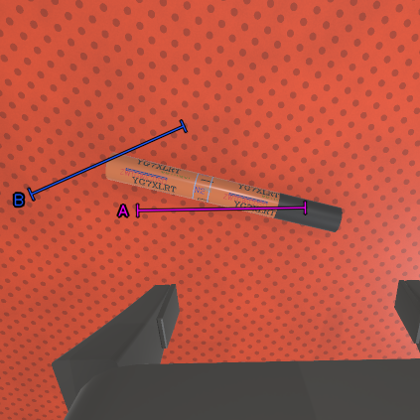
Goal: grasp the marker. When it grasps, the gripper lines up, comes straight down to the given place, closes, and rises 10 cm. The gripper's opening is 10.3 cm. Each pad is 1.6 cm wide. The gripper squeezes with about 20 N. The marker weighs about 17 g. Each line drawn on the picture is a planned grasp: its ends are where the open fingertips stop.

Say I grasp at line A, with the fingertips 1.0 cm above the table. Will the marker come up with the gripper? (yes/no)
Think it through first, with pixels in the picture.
Open fingertips: (137, 210) and (305, 207)
Way in: a finger hits the marker at (306, 217).
Answer: no
